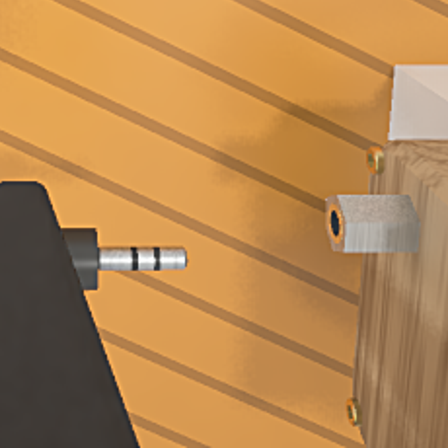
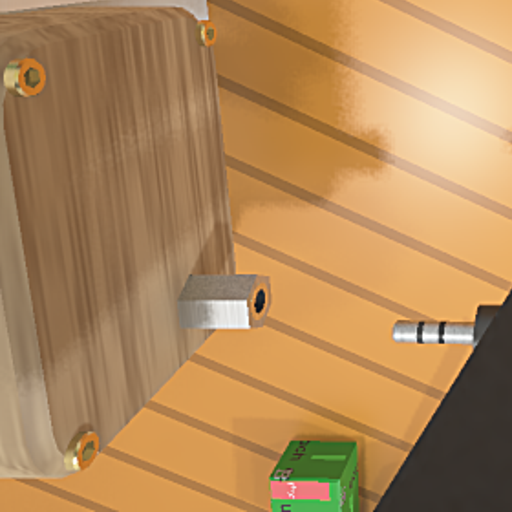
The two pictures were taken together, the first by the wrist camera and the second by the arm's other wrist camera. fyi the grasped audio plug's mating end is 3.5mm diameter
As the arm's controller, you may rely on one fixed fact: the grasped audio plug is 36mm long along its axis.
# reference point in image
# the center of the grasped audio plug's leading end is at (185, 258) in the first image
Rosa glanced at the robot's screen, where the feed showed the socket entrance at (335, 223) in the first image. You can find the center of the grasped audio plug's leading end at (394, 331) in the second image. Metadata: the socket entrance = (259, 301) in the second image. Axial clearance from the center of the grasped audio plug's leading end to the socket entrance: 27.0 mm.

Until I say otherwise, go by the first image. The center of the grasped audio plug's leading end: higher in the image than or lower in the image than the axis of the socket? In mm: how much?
5.3 mm lower

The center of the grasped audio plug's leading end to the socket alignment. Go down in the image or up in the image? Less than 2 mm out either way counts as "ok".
Up

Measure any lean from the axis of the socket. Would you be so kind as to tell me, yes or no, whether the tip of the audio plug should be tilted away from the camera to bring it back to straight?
No

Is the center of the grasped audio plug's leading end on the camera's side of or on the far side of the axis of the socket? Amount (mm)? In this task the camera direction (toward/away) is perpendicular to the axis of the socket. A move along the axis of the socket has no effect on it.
8.8 mm to the camera's side

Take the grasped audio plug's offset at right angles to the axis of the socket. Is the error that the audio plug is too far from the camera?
No

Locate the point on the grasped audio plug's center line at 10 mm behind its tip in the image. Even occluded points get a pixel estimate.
(121, 258)

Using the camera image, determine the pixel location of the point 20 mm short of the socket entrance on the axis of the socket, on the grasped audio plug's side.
(216, 223)

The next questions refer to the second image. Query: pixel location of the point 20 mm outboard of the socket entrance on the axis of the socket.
(370, 301)

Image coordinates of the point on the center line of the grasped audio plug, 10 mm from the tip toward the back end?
(454, 332)

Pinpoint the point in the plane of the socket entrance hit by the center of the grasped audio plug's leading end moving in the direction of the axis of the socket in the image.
(231, 331)

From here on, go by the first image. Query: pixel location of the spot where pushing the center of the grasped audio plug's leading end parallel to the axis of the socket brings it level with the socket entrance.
(359, 258)
